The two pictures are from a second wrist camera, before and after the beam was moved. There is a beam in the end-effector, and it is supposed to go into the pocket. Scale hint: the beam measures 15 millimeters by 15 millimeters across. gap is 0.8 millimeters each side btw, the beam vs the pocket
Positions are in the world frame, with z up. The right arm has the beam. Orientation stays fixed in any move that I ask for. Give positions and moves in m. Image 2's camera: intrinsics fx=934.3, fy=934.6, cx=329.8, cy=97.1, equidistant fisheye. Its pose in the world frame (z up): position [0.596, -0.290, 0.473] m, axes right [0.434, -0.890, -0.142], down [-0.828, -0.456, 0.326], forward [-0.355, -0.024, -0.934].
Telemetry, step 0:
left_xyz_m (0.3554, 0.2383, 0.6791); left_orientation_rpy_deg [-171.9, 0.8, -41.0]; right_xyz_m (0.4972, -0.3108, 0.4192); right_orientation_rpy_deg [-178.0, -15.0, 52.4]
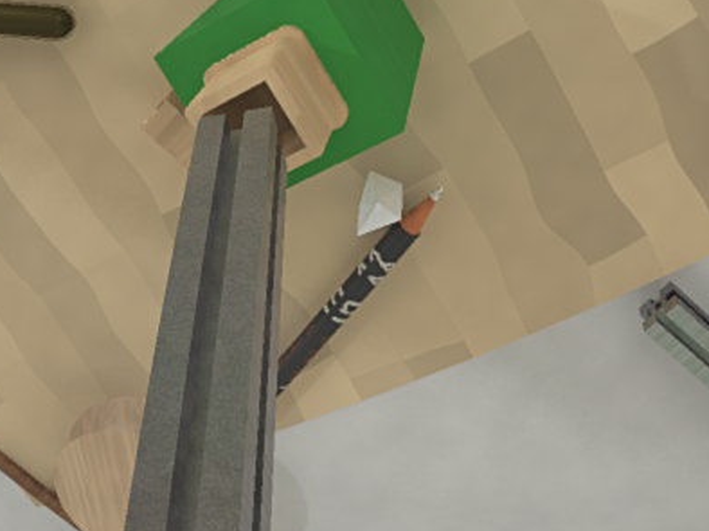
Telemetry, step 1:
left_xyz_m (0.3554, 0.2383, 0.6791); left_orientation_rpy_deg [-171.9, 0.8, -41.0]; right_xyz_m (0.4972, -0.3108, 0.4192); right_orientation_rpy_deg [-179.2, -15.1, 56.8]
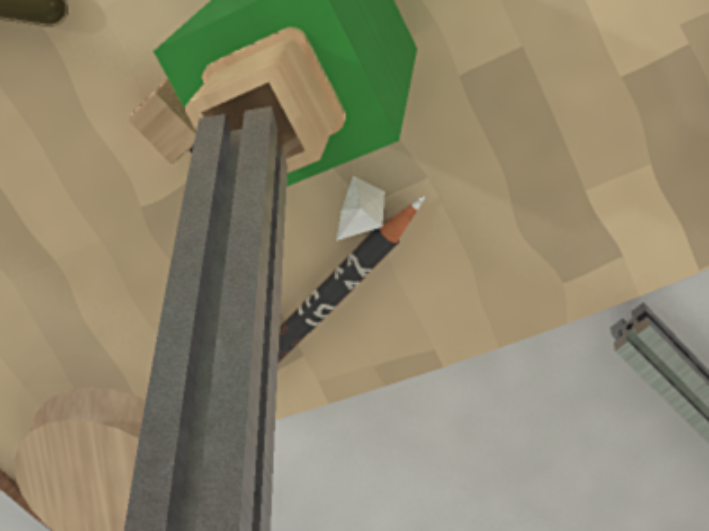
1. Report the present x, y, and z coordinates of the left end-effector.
(0.3554, 0.2383, 0.6791)
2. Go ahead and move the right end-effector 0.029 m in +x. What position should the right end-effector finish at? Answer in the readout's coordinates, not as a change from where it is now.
(0.5262, -0.3108, 0.4192)
